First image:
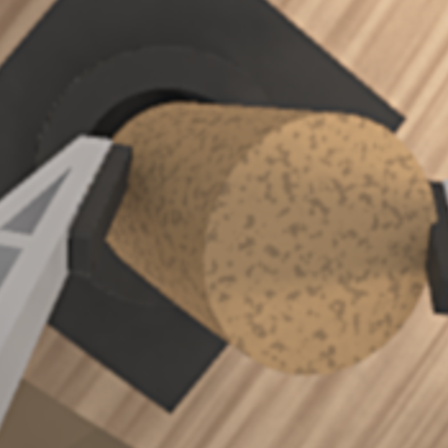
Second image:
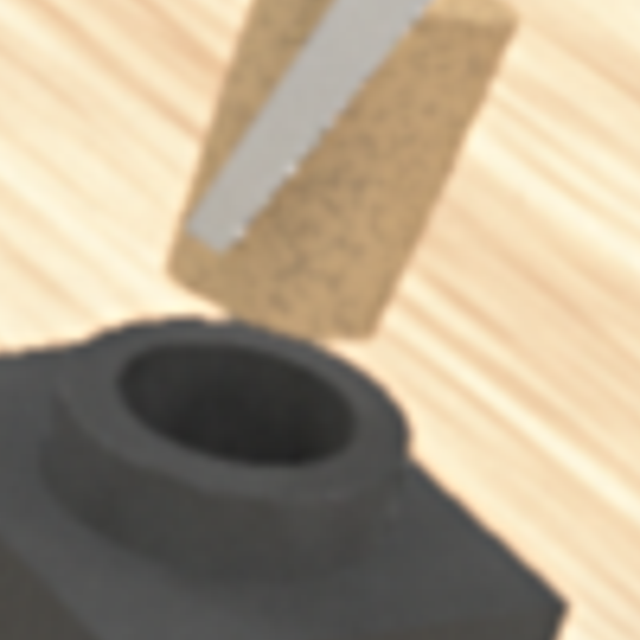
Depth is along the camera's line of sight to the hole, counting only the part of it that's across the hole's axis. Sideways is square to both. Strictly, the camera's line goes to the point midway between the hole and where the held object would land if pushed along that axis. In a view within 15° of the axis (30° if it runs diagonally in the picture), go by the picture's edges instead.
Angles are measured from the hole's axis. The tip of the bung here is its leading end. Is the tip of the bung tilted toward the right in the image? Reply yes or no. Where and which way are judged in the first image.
no
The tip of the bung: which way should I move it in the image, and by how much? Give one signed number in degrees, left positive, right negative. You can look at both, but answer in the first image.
-16°
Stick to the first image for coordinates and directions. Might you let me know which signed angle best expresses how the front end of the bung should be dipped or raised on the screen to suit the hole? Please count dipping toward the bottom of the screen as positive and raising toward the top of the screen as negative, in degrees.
+2°
